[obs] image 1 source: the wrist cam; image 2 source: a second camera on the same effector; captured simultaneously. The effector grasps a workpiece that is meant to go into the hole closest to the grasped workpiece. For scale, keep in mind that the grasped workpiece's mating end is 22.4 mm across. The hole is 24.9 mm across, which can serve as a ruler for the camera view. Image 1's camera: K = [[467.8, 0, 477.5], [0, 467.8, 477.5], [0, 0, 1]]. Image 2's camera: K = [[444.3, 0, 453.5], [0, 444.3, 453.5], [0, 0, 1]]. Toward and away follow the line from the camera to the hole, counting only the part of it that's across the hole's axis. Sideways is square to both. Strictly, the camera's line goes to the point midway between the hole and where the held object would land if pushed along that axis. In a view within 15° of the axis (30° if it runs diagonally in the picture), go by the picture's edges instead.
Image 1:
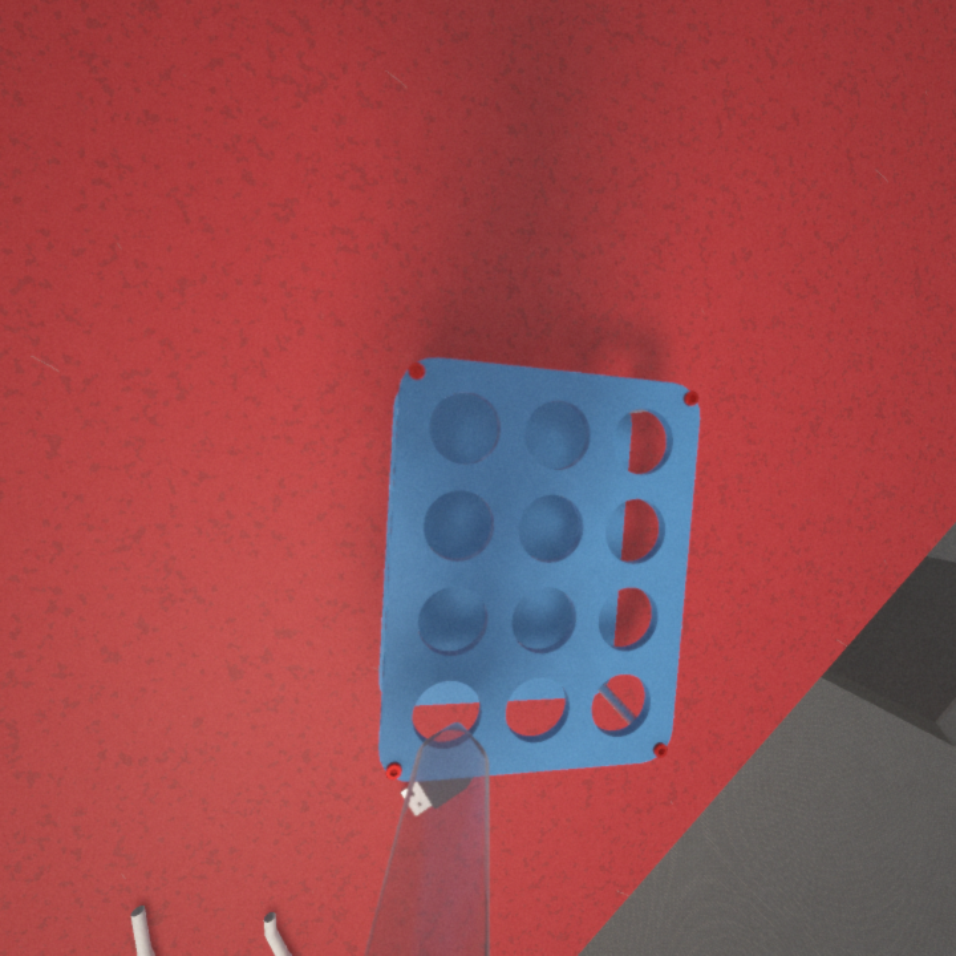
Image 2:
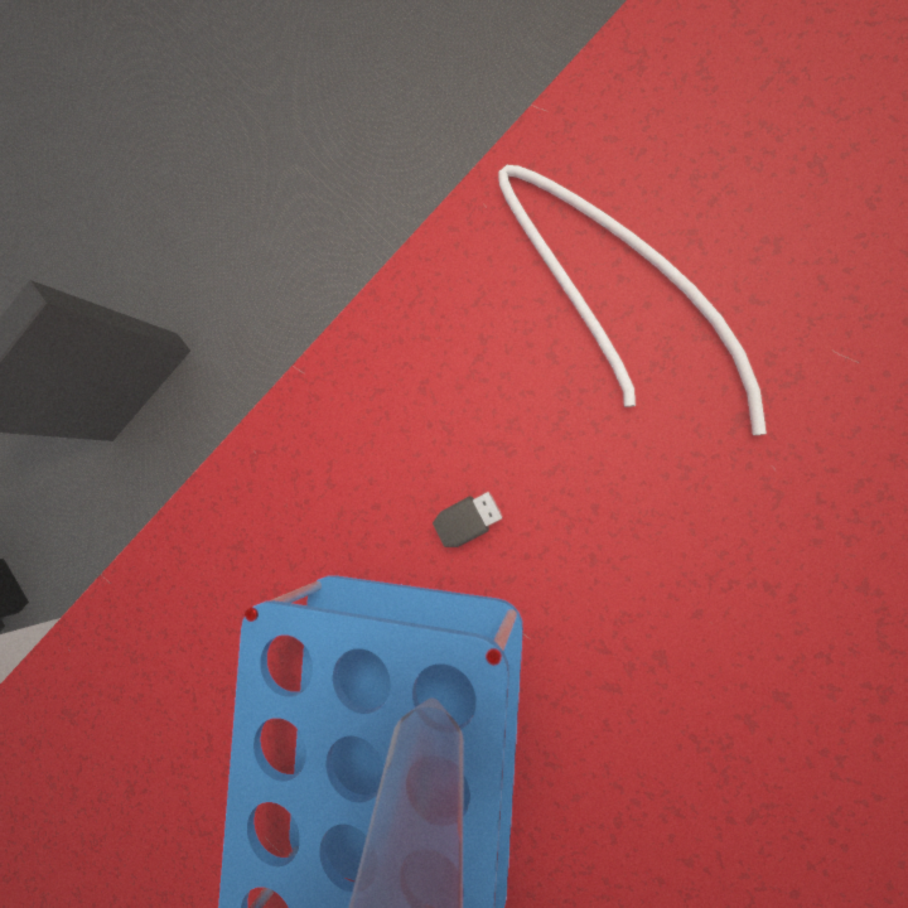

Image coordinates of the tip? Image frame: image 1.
(456, 730)

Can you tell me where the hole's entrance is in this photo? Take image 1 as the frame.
(447, 715)

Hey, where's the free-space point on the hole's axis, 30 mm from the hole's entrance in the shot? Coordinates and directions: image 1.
(462, 772)

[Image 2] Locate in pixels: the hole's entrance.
(443, 698)

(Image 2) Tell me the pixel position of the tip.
(432, 705)

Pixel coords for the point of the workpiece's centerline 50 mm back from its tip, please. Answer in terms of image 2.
(417, 823)

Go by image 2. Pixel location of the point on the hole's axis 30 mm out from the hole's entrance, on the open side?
(416, 744)

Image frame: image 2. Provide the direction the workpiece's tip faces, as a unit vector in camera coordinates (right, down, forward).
[0.02, -0.01, 1.00]

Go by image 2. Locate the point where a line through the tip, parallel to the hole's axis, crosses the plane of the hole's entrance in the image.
(438, 694)

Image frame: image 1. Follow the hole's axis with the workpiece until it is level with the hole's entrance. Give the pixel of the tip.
(452, 716)

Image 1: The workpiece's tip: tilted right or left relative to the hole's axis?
Right

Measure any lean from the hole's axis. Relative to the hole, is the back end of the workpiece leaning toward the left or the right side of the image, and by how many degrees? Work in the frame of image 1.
Toward the left side, 12 degrees

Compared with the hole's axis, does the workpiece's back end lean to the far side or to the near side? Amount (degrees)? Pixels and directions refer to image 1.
Near side, 6°

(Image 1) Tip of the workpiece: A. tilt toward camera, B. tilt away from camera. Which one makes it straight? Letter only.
A

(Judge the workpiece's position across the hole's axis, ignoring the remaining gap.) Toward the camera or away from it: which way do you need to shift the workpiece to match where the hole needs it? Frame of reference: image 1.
Toward

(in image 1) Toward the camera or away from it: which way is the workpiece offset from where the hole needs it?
Away

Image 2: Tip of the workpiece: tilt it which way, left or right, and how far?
13° to the right

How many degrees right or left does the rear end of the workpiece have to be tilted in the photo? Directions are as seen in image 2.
13° left.
